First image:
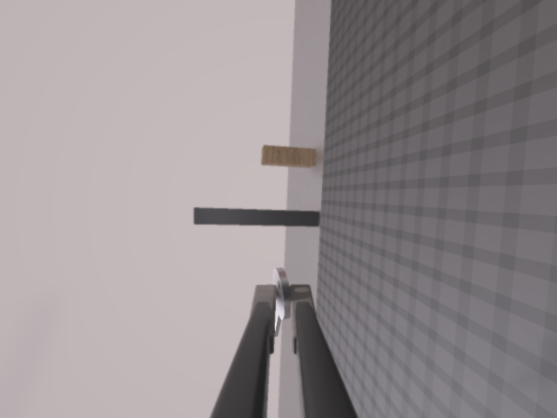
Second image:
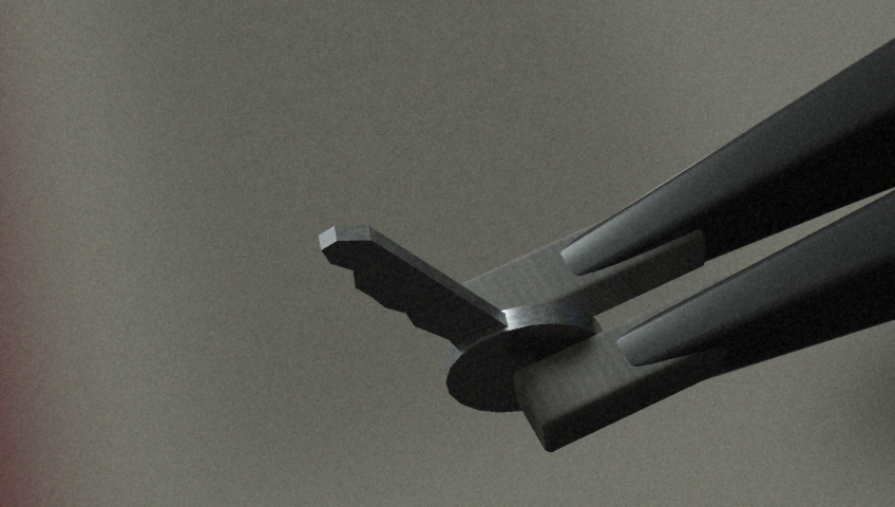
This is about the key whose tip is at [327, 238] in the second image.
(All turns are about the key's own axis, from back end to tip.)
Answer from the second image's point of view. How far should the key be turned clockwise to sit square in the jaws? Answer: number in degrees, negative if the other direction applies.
-13
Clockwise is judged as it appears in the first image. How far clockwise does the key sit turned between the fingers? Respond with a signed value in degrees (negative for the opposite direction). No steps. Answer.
-13
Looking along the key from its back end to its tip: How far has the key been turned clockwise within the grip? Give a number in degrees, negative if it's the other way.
-13
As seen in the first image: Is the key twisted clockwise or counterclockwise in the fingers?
Counterclockwise
